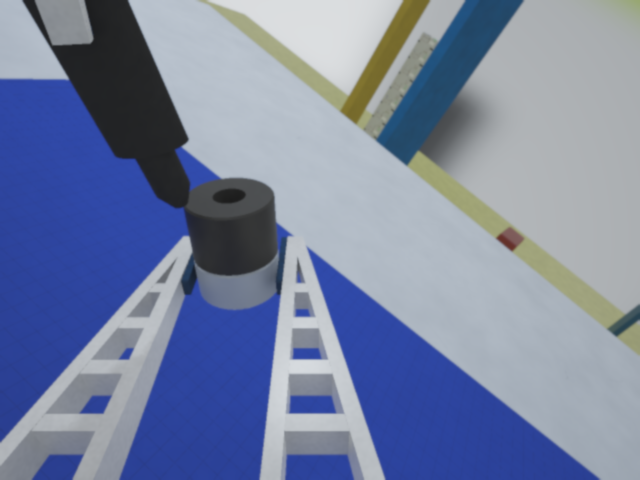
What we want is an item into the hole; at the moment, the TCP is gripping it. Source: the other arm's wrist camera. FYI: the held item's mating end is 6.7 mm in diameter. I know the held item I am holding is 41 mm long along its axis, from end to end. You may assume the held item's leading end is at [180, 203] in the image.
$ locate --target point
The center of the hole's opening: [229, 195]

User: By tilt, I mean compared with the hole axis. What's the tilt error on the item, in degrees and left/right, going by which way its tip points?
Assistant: 12° right

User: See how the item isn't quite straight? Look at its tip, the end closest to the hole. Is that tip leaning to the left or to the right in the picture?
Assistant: Right

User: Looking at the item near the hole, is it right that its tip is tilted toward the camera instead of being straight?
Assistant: No

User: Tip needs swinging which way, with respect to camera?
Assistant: Toward the camera.

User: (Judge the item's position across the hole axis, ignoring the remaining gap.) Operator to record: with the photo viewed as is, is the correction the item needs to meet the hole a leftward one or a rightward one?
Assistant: Rightward

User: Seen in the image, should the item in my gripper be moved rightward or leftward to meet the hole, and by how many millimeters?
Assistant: Rightward, 9.6 mm

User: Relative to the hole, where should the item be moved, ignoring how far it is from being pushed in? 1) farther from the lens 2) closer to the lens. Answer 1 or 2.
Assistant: 1

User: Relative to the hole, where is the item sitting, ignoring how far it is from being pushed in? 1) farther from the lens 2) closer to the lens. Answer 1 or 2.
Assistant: 2
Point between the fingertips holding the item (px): [80, 33]
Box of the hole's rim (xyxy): [212, 188, 245, 203]
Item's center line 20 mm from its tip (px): [131, 108]
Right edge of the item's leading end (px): [188, 201]
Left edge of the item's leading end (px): [173, 205]
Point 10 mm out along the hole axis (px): [223, 150]
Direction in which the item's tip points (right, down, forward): [0.17, 0.70, 0.69]
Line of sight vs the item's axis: 57°
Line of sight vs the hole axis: 63°
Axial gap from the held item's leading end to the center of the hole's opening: 2.2 mm
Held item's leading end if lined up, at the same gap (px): [227, 186]
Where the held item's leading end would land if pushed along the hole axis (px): [182, 213]
